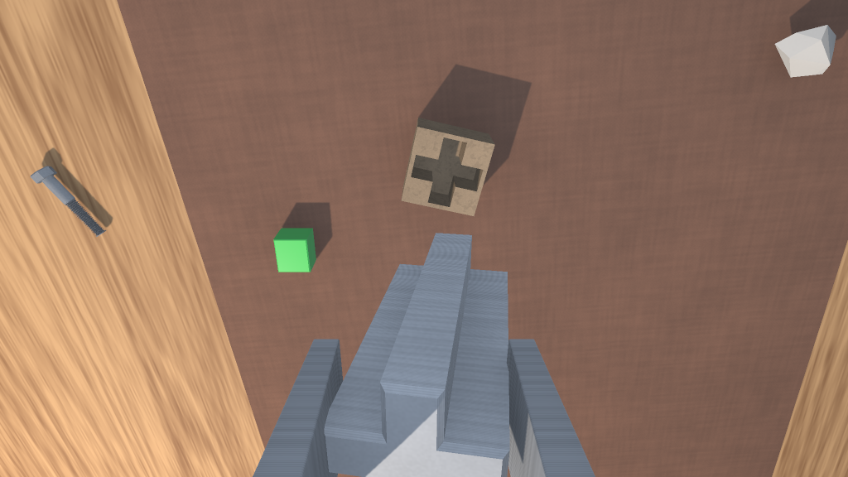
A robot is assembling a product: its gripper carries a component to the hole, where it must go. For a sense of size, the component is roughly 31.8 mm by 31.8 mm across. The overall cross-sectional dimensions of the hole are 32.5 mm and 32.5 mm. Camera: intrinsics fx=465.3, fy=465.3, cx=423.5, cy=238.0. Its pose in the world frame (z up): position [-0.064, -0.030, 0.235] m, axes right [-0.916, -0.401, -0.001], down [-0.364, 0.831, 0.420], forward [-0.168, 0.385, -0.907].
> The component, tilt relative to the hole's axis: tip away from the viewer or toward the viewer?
away
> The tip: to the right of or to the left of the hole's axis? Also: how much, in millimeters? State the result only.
left, 2.9 mm
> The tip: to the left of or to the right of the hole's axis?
left
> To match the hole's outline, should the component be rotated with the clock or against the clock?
with
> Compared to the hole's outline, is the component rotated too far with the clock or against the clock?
against
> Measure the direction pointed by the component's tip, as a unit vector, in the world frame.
[-0.16, -0.02, -0.99]
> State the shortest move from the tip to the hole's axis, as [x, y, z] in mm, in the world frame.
[0.5, -6.4, 0.0]
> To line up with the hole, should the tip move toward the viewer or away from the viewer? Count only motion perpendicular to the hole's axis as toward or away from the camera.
toward
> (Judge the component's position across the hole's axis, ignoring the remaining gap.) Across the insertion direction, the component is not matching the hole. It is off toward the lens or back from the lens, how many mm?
Back from the lens, 5.7 mm.
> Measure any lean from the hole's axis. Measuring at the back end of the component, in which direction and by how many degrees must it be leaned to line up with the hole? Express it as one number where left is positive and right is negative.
-9°
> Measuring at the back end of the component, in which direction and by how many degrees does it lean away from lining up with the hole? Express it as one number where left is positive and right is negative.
+9°
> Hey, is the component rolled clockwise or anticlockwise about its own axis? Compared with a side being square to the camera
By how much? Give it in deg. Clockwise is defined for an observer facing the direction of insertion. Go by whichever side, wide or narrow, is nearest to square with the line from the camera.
anticlockwise, 10 degrees
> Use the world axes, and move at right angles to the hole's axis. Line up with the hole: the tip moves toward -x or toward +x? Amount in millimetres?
+x, 0.5 mm
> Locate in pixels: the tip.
[452, 281]
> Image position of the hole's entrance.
[446, 173]
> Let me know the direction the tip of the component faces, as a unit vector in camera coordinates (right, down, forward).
[0.16, -0.37, 0.91]
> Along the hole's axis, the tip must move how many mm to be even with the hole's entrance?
91.2 mm
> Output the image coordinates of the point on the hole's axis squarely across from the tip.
[460, 264]
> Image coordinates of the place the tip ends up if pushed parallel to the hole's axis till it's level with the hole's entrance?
[442, 185]
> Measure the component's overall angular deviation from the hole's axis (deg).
9 degrees
